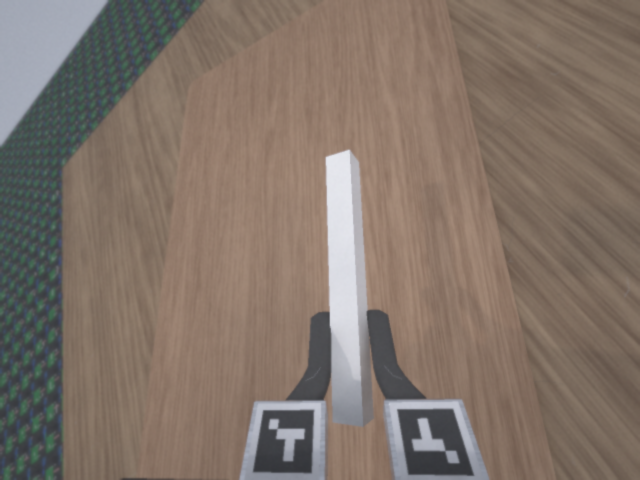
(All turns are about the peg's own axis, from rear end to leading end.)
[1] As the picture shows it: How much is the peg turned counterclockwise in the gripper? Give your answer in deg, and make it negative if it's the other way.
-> 22
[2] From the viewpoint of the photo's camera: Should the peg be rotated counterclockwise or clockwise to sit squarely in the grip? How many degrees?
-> clockwise, 22 degrees
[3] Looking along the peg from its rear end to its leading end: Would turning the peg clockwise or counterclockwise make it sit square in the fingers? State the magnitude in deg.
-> clockwise, 22 degrees
